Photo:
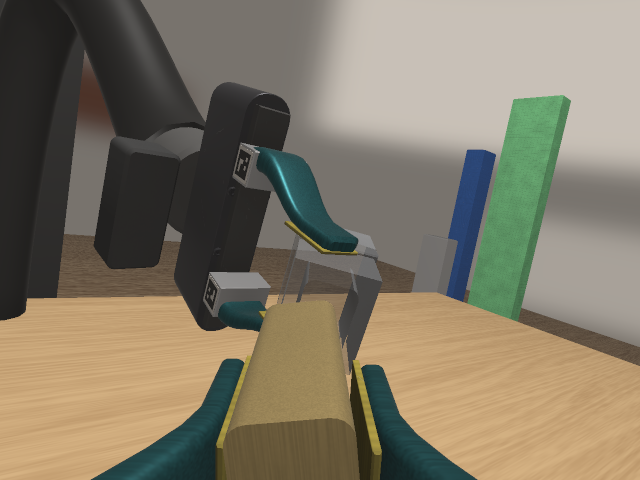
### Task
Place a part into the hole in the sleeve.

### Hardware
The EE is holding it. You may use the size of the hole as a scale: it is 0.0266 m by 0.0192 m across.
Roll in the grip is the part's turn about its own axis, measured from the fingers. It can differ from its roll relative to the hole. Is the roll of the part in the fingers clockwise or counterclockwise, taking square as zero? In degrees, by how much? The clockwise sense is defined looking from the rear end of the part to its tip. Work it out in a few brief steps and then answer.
Across its tip, its midline runs from [268, 351] to [338, 345]
Square in the fingers, that would run from [268, 346] to [338, 349]
So it's rolled about 8° counterclockwise
Answer: Counterclockwise, 8°
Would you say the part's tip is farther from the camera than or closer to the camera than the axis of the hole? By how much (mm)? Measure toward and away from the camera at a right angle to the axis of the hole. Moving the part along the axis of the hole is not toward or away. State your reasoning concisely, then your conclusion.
Tip at [303, 348], hole at [323, 319]
Gap along the axis ≈ 29.3 mm
Pushed straight in, it lands at [307, 302]
Its miss has a component of 16.1 px closer to the camera
Scale that way ≈ 2.64 px/mm
Offset = 16.1 / 2.64 = 6.1 mm
Answer: Closer, 6.1 mm
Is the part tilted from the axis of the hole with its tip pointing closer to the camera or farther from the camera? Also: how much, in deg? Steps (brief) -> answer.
If it were straight, the part would be seen about 31° from end-on
It's seen about 25° from end-on
Its rear end leans 31 - 25 = 6° closer to the camera, so its tip points farther from the camera
Answer: Farther, 6°
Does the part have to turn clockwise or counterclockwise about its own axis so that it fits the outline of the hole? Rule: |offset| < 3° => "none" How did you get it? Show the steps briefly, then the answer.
Across its tip, its midline runs from [268, 351] to [338, 345]
Matched to the hole, that would run from [269, 339] to [336, 357]
So it's rolled about 21° counterclockwise
Answer: Clockwise
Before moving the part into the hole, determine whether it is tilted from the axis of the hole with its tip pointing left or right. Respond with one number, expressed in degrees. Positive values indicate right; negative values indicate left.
-1
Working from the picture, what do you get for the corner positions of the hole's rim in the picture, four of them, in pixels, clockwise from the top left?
[307, 277], [361, 292], [339, 358], [287, 344]
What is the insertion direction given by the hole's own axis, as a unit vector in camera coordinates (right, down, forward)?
[0.03, -0.27, 0.96]
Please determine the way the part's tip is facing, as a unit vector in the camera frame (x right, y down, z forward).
[0.00, -0.16, 0.99]
